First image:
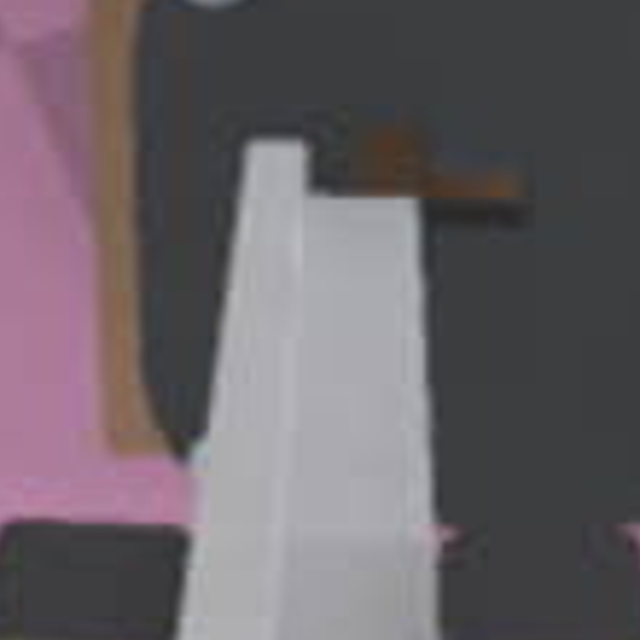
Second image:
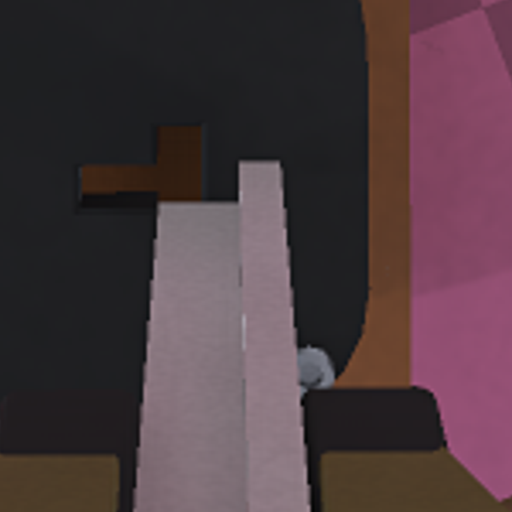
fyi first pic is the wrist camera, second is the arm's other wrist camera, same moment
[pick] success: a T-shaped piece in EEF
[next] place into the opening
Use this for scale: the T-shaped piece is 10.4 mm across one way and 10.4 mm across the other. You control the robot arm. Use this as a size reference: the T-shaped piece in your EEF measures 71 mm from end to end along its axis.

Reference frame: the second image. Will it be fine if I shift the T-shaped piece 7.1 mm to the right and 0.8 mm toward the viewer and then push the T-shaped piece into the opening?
Not yet. That move goes the wrong way. Move the T-shaped piece 7.1 mm to the left and 0.8 mm toward the viewer. Then slide it straight in.
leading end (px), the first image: (333, 218)
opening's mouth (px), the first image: (441, 203)
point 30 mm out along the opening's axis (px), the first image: (456, 430)
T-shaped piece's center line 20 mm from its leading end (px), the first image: (327, 365)
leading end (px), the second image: (219, 220)
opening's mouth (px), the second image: (140, 188)
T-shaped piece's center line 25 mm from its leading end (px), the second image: (219, 337)
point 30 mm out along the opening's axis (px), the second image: (126, 320)
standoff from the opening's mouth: 5.1 mm
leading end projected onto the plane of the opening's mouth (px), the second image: (219, 200)
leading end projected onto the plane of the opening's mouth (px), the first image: (334, 186)
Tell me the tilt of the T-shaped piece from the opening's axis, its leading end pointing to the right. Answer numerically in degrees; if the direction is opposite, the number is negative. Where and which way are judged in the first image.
0
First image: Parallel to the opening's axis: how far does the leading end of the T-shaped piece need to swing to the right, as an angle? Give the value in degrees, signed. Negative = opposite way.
0
